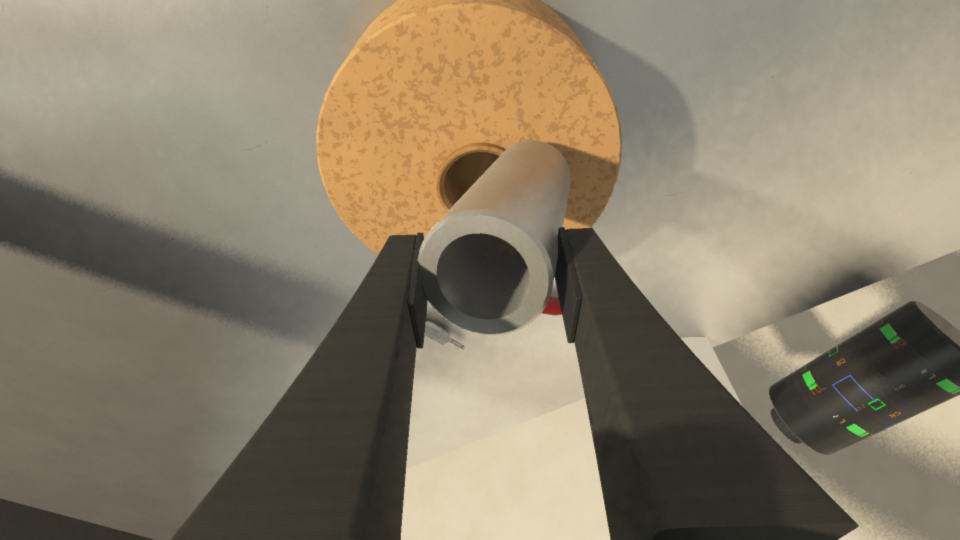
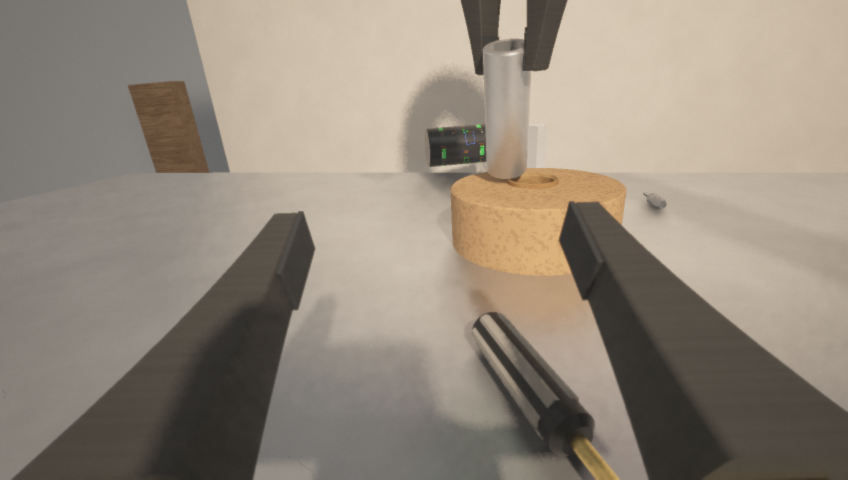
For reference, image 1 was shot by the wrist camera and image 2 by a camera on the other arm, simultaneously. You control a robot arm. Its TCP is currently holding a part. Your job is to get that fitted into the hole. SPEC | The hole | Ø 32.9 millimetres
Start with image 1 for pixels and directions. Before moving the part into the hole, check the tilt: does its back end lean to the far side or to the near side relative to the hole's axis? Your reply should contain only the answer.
Near side
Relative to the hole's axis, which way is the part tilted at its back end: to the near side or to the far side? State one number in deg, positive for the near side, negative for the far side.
18
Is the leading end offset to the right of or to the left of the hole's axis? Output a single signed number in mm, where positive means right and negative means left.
21.5
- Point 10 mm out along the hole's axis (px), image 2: [533, 165]
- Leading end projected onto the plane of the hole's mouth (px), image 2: [506, 176]
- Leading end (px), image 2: [506, 167]
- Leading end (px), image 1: [531, 179]
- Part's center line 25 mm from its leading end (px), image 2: [506, 140]
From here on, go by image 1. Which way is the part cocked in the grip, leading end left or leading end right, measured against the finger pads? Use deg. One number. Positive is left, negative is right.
-13
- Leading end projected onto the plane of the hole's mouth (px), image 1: [529, 171]
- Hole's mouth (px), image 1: [481, 188]
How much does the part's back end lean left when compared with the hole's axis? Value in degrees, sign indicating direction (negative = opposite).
11
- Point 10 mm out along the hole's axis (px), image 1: [481, 200]
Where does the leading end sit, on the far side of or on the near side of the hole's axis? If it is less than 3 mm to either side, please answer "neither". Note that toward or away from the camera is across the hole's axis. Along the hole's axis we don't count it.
Near side
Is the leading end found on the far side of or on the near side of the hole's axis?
Near side
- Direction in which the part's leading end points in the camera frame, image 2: [0.14, 0.73, 0.67]
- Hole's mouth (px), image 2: [532, 178]
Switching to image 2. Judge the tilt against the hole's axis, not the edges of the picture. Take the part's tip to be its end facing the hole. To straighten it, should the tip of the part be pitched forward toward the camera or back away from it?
The tip should be pitched forward toward the camera.
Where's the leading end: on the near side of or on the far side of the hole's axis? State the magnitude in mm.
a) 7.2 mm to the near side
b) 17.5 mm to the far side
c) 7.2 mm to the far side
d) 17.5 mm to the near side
c
